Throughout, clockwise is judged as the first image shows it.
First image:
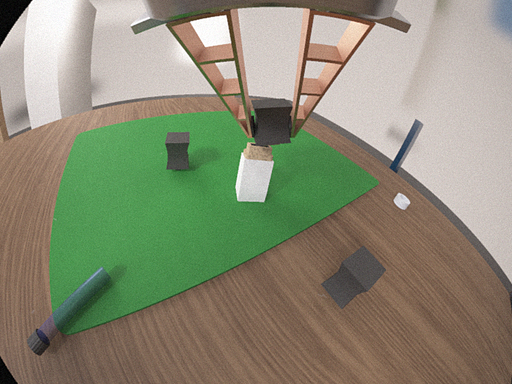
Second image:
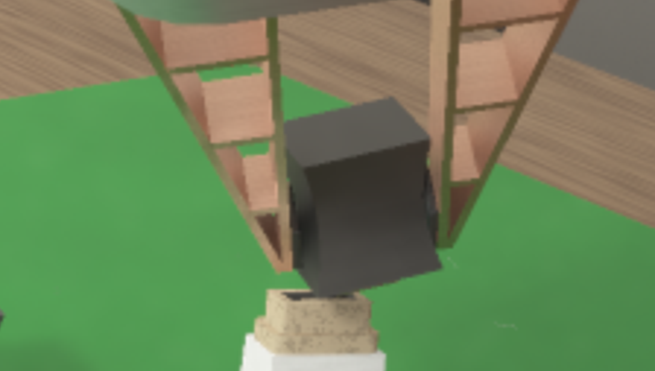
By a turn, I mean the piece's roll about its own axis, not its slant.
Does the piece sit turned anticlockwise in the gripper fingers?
Yes
